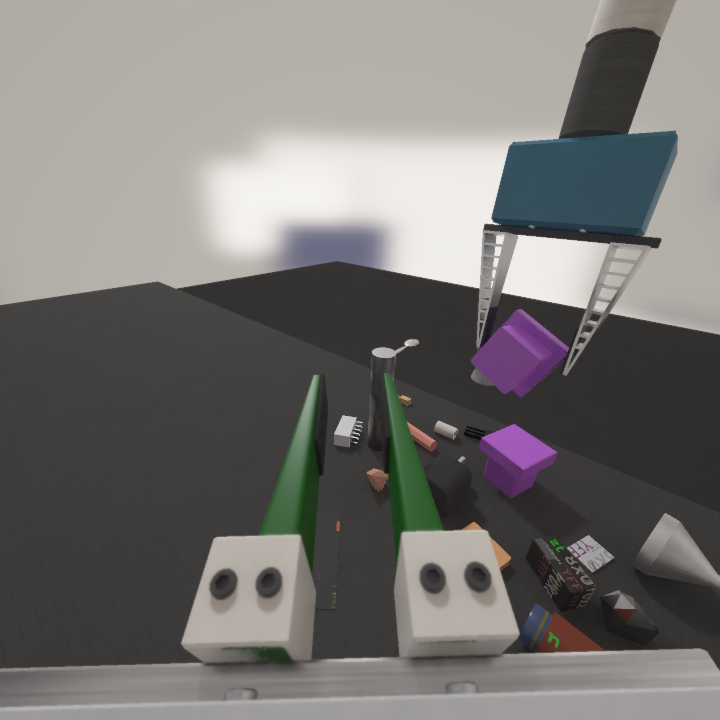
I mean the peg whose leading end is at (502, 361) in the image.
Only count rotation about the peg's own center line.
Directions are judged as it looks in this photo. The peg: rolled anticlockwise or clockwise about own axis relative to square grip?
Clockwise
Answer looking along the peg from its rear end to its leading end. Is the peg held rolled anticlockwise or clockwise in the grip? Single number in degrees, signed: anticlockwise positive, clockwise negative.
26
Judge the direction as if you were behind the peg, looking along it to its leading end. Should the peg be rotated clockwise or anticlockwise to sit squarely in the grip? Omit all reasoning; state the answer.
Clockwise
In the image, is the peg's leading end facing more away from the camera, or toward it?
Toward
